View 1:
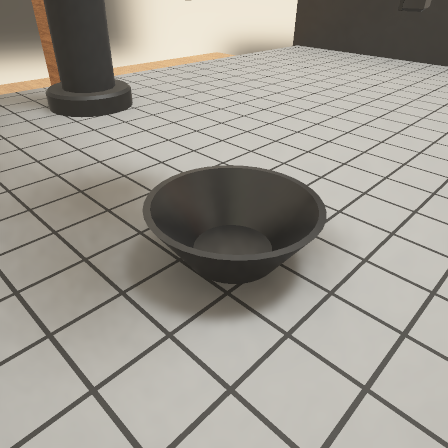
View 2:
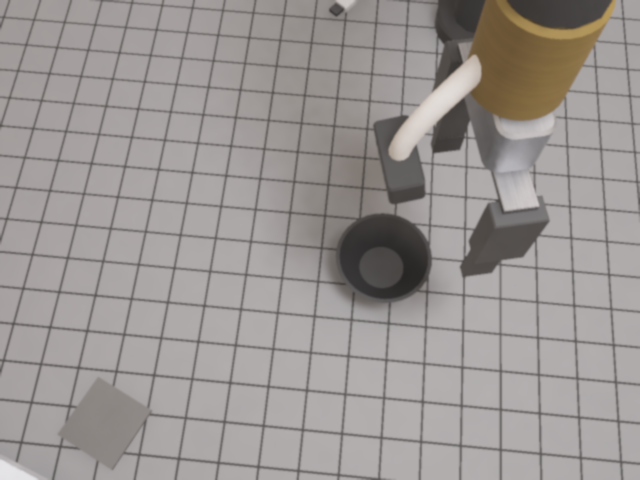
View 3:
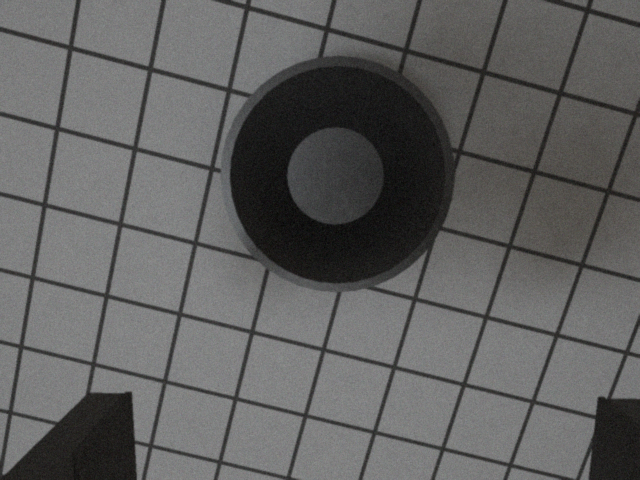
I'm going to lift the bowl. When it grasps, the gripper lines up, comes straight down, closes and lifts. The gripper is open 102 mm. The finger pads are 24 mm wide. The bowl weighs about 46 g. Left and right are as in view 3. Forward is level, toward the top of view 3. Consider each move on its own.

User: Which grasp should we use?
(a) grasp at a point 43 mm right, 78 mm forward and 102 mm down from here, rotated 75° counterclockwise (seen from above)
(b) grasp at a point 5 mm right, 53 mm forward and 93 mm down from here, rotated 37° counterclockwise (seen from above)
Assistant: (b)

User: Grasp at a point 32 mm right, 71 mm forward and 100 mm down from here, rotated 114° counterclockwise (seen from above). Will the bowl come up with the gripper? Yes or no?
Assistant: No

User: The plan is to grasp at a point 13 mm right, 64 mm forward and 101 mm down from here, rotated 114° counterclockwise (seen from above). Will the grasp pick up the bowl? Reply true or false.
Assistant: true

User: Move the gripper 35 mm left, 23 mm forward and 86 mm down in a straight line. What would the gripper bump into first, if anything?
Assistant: The bowl

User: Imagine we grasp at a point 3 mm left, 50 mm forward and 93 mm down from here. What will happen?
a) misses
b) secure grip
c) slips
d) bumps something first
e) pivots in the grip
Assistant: b

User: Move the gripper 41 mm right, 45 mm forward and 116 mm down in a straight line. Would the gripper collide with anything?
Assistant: Yes.

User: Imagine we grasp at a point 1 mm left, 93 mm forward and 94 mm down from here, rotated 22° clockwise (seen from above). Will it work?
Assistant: No.

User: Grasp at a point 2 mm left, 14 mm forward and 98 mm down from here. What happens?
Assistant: It slips out as the fingers close.

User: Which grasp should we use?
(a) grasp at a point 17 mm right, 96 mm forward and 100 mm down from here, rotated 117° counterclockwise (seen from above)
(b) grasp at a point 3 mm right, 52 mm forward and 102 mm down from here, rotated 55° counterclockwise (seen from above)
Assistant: (b)

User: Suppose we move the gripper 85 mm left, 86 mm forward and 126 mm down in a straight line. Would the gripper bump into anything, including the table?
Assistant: Yes.

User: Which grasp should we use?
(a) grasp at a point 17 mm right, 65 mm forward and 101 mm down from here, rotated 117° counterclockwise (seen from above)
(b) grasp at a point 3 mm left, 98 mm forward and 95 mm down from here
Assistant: (a)
